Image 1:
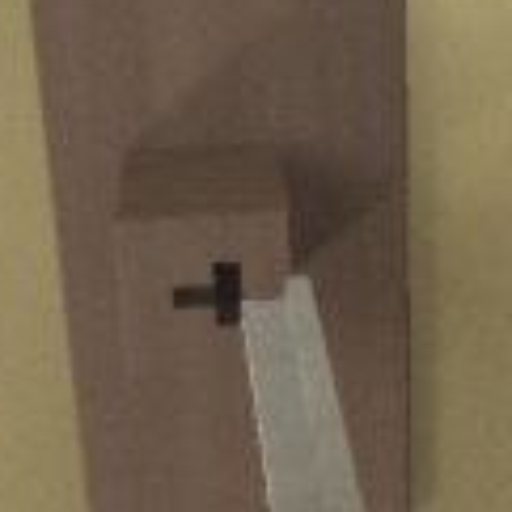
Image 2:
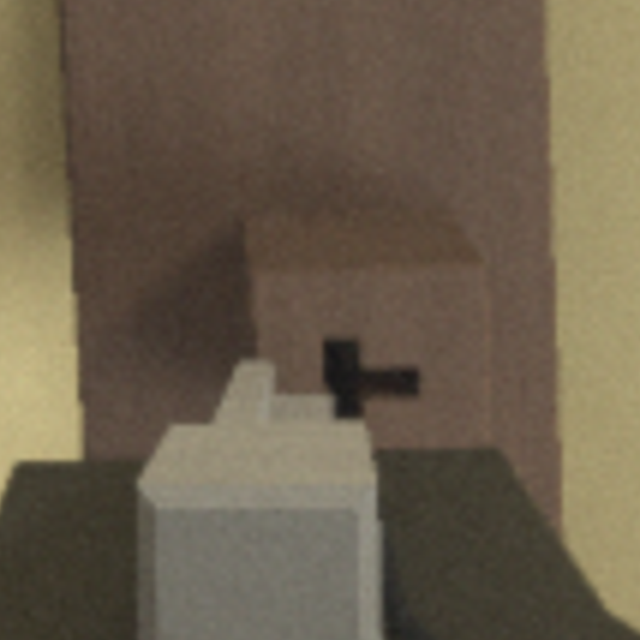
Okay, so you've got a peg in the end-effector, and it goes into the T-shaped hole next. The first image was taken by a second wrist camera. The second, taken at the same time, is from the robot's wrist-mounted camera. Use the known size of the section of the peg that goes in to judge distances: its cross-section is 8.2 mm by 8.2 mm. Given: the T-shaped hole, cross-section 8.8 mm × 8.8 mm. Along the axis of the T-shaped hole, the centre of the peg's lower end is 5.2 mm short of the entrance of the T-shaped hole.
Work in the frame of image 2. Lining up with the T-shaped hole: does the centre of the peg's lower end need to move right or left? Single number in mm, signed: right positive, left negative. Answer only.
+8
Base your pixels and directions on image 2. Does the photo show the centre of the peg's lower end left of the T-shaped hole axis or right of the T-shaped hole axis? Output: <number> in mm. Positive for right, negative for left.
-8
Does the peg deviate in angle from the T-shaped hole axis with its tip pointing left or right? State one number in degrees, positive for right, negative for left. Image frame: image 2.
+1
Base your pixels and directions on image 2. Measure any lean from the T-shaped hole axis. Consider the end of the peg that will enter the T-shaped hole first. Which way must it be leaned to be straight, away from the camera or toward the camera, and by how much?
Toward the camera, 10°
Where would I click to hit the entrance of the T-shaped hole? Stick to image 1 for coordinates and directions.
(207, 296)
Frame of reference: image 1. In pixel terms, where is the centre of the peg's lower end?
(275, 305)
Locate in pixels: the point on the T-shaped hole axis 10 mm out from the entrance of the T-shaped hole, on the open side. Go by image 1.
(208, 329)
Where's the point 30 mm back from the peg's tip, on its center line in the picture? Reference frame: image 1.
(305, 463)
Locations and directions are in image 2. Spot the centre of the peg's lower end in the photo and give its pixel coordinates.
(285, 408)
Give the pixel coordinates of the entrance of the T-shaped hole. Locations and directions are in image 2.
(371, 384)
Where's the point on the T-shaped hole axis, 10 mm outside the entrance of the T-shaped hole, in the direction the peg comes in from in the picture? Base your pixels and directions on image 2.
(381, 415)
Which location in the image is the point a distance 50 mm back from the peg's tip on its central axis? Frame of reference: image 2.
(272, 501)
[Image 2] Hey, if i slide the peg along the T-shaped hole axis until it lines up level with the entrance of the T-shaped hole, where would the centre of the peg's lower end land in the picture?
(283, 392)
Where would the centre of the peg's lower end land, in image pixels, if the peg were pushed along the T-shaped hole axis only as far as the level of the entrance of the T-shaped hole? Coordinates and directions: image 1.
(272, 288)
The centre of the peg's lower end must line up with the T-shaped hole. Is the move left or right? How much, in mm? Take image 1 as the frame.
left, 8 mm
